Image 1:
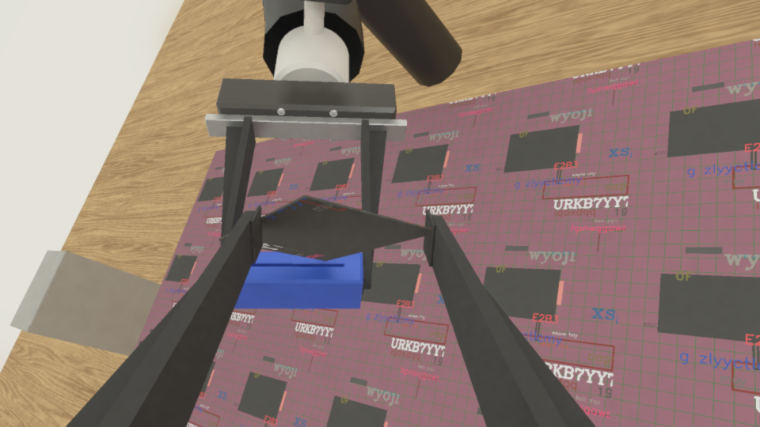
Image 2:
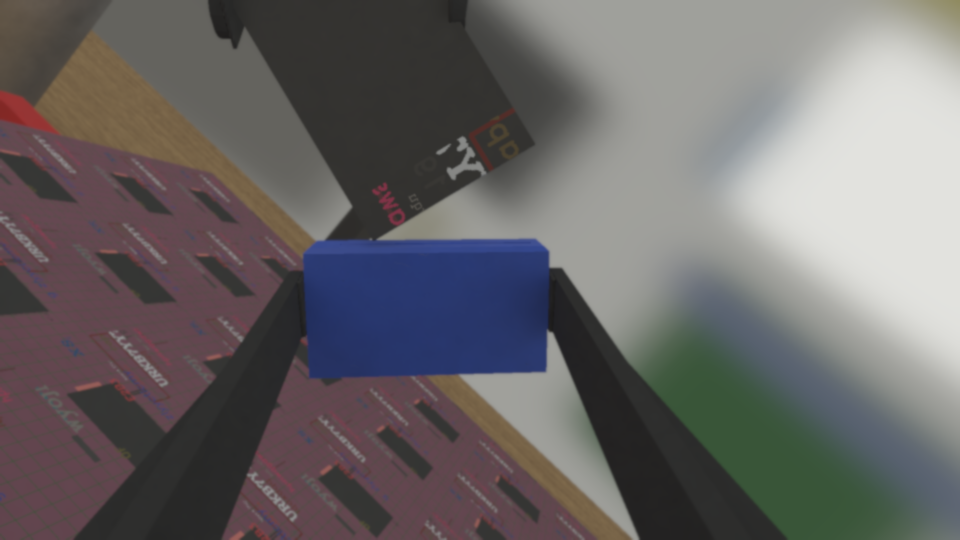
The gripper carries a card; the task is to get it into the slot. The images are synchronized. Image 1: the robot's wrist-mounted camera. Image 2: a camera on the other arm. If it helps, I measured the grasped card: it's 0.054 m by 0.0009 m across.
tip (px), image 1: [275, 250]
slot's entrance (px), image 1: [288, 264]
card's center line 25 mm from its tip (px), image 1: [298, 242]
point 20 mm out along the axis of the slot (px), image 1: [285, 246]
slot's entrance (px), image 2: [437, 243]
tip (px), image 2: [454, 192]
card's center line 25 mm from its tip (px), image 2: [409, 118]
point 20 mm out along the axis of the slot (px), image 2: [436, 173]
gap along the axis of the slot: 14.7 mm
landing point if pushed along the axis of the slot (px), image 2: [454, 243]
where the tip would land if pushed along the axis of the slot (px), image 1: [278, 263]

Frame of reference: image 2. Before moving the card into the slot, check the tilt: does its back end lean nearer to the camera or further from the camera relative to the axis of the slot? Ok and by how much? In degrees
16.1 deg further

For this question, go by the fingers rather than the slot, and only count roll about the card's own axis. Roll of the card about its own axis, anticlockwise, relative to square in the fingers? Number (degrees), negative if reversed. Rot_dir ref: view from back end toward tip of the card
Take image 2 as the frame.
-4.5

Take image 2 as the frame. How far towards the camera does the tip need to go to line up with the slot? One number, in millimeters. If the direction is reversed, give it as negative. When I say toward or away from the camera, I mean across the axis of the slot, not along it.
-0.4

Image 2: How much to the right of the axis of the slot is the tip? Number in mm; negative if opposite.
5.1

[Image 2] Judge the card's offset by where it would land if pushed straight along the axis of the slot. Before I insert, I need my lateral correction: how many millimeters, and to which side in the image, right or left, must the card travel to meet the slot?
5.1 mm, left

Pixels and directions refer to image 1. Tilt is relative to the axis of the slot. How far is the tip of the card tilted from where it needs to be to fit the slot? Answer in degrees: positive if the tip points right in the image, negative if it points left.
-24.7°

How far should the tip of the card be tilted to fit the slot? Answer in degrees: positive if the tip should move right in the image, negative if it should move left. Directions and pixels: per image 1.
+24.7°
